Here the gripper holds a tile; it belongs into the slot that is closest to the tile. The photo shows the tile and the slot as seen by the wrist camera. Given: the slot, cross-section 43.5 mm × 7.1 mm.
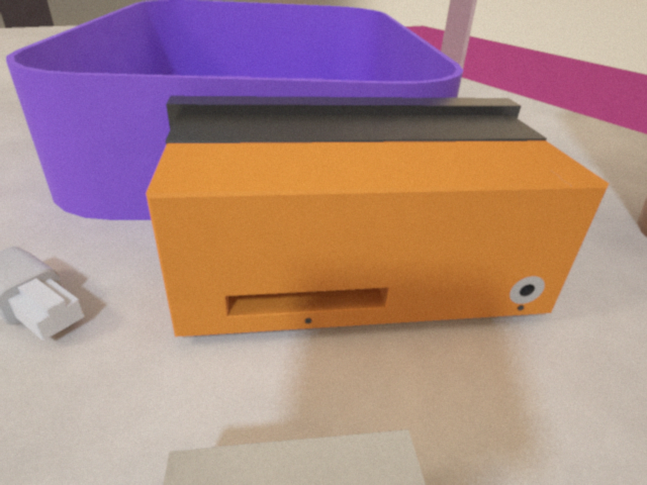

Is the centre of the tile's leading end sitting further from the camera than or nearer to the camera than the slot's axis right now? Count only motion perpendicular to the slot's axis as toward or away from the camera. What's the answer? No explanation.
nearer
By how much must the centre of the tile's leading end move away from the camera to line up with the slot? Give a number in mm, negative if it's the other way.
3.5
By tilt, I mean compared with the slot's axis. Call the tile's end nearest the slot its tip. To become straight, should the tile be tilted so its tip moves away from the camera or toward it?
It should be tilted so its tip moves toward the camera.
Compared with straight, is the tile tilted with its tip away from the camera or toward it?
It's tilted with its tip away from the camera.
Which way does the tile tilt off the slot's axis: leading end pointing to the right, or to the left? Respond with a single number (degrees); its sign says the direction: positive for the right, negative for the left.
1
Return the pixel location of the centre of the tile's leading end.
(292, 449)
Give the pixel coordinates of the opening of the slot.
(308, 302)
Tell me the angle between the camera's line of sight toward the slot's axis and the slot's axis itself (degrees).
42 degrees
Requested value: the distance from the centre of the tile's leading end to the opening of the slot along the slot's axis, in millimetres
43.0 mm
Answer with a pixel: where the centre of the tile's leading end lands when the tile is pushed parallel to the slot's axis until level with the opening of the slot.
(280, 296)
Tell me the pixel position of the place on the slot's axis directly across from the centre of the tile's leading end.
(332, 454)
